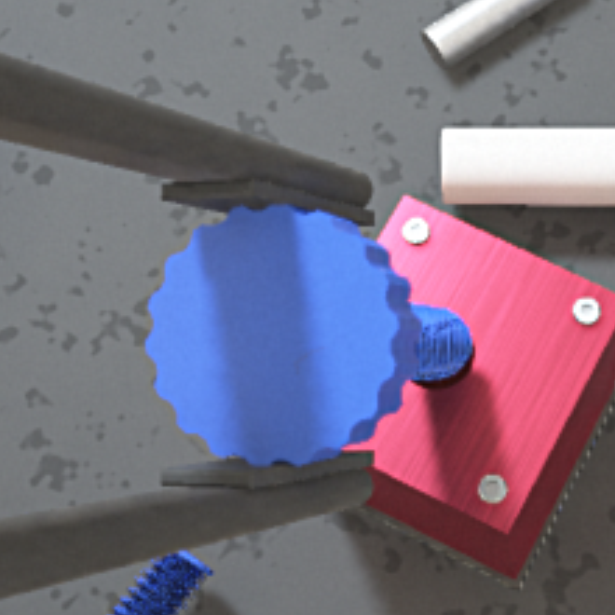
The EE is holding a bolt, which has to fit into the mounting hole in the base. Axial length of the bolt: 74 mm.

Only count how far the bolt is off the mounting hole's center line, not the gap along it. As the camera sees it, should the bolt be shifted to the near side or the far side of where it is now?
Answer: the far side
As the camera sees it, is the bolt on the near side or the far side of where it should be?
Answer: the near side
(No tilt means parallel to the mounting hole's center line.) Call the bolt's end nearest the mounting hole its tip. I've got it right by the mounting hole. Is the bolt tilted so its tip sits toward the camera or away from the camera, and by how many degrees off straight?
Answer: Tip away from the camera, 16°
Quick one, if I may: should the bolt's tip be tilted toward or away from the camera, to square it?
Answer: Toward
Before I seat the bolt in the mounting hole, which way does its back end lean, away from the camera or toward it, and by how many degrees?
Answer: Toward the camera, by 16 degrees.
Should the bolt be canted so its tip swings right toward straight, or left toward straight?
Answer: Left
